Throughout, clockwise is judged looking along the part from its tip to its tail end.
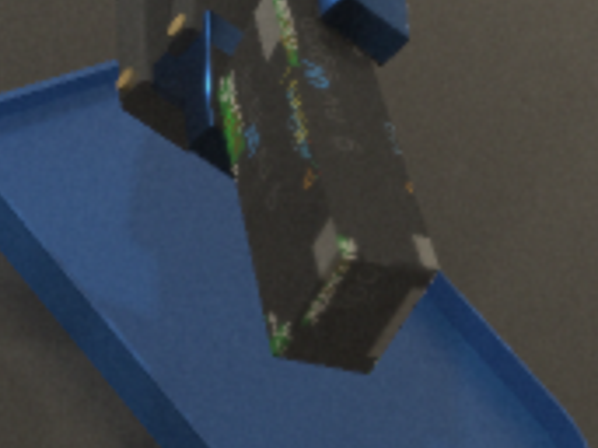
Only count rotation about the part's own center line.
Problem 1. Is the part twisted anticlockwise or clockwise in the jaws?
Anticlockwise
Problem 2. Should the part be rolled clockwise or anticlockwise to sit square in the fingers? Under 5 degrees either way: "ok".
Clockwise
